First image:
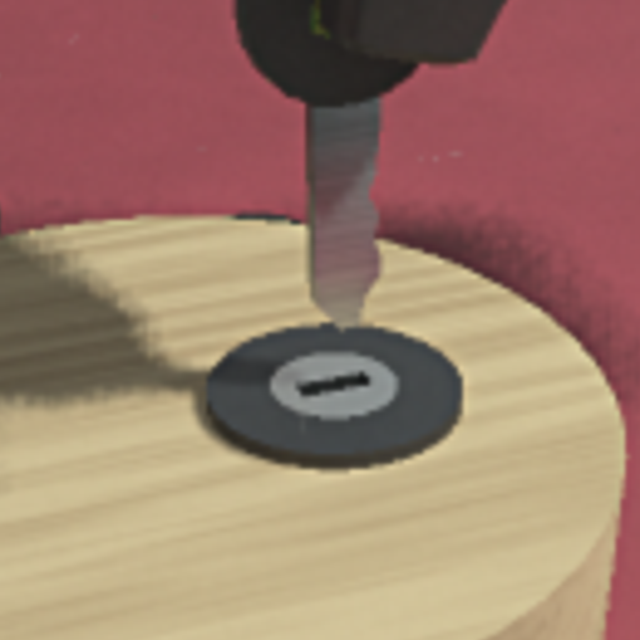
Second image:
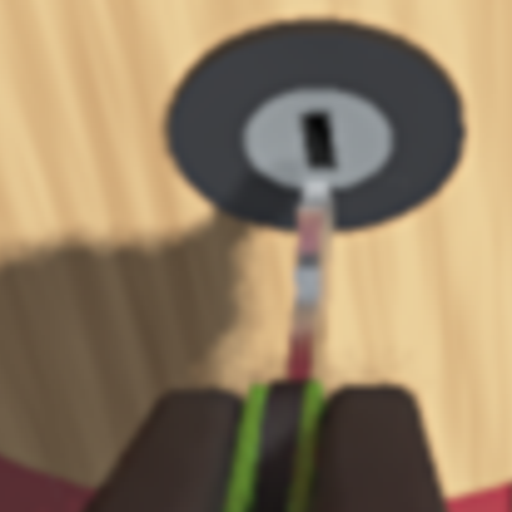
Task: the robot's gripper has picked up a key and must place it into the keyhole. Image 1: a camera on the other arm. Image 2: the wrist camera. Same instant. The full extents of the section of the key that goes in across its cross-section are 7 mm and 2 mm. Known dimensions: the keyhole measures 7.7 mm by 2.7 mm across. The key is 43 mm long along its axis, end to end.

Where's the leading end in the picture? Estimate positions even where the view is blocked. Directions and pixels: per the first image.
(346, 323)

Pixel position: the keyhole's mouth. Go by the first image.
(334, 384)

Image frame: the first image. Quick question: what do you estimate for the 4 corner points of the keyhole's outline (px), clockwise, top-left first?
(294, 385), (364, 371), (373, 384), (303, 398)

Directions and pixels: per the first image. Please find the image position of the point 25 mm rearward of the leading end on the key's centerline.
(343, 78)

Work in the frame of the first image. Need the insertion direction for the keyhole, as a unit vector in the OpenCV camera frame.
[0.02, 0.79, 0.62]

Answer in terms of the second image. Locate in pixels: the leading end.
(318, 189)

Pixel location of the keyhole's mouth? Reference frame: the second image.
(318, 140)

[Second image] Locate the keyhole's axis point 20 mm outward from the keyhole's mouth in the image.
(320, 316)

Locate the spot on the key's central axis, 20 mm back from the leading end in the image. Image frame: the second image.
(305, 375)

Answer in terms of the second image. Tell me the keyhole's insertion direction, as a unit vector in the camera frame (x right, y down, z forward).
[-0.07, -0.78, 0.62]

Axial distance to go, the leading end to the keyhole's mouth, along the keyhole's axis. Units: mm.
7 mm

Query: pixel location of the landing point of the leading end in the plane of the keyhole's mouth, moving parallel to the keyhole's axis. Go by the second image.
(318, 131)

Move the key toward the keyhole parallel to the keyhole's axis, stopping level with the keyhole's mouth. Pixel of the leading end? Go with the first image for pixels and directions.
(345, 383)

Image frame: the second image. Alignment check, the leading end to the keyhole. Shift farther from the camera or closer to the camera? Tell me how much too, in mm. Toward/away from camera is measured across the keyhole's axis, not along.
Farther, 1 mm

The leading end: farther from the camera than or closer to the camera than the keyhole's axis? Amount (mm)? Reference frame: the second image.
Closer, 1 mm

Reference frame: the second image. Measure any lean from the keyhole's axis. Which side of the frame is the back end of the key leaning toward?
Left

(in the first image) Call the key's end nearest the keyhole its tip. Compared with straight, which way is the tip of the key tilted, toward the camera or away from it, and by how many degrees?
Toward the camera, 3°

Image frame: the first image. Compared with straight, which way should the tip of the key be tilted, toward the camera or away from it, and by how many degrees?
Away from the camera, 3°
